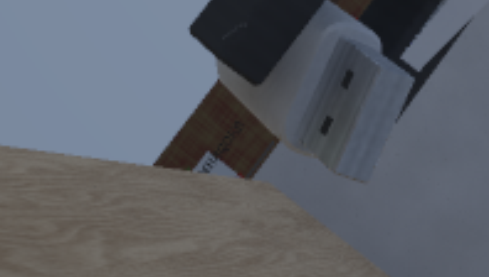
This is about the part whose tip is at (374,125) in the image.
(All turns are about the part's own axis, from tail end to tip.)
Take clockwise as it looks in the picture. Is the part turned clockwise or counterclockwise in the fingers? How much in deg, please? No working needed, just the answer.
14 degrees counterclockwise
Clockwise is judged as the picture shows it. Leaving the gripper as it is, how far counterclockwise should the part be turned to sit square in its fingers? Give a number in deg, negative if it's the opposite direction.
-14
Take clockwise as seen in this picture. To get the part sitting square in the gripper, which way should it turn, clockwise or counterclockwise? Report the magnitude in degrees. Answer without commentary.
14 degrees clockwise
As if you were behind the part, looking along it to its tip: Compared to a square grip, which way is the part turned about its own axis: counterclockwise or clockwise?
Clockwise
